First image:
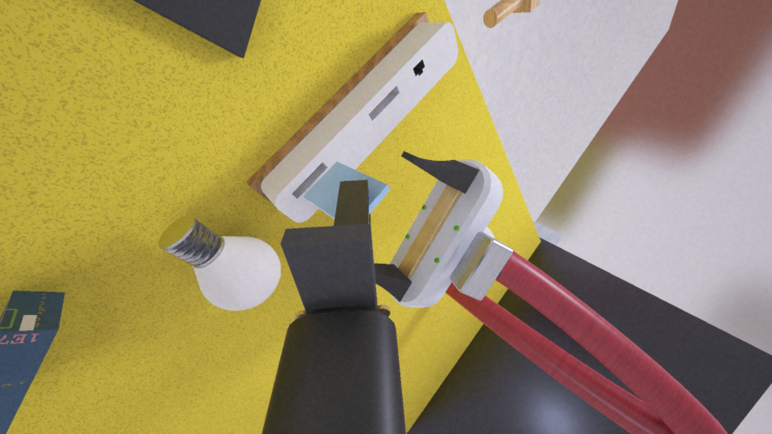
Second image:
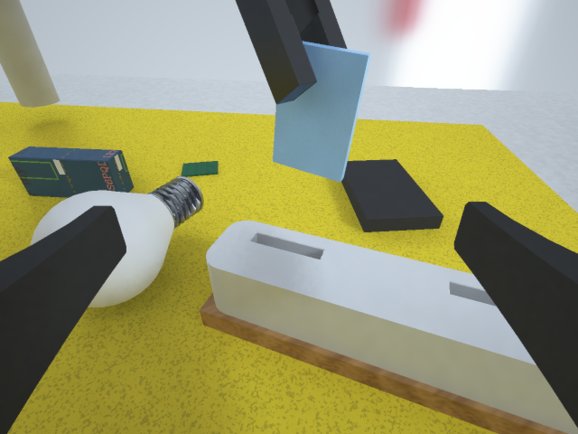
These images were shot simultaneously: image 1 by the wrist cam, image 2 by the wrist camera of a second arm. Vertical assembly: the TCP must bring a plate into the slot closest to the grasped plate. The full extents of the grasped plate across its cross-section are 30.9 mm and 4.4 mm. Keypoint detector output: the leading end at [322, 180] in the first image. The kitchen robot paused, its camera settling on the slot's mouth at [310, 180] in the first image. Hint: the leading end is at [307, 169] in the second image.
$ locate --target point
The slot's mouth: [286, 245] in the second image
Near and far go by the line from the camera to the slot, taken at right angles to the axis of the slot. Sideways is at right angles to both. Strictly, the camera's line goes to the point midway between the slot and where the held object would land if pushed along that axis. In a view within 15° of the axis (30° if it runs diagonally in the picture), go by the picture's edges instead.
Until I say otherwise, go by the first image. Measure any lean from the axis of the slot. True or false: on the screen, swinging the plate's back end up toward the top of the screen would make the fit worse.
True
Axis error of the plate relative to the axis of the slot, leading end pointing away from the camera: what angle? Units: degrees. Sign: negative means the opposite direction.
-1
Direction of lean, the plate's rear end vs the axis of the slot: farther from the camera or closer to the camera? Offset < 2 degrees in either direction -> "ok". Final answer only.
ok
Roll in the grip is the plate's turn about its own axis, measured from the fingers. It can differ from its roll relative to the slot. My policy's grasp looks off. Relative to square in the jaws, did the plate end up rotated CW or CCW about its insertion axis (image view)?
CCW
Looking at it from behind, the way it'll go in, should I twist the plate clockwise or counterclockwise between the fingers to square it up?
clockwise
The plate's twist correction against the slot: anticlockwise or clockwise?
The twist correction is anticlockwise.
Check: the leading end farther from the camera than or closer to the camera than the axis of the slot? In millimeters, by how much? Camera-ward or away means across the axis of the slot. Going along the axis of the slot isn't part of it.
Closer, 14.5 mm
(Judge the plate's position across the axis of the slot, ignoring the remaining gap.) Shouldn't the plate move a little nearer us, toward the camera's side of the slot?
No
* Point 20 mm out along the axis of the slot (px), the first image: [323, 191]
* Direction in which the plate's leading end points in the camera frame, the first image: [-0.70, -0.39, 0.60]
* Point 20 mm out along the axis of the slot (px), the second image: [286, 208]
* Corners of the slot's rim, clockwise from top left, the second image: [256, 232], [324, 249], [320, 259], [250, 240]
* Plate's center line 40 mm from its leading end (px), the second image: [321, 68]
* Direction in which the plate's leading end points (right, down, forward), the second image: [-0.09, 0.79, 0.61]
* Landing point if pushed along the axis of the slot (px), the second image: [304, 227]
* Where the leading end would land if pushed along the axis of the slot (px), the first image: [300, 164]
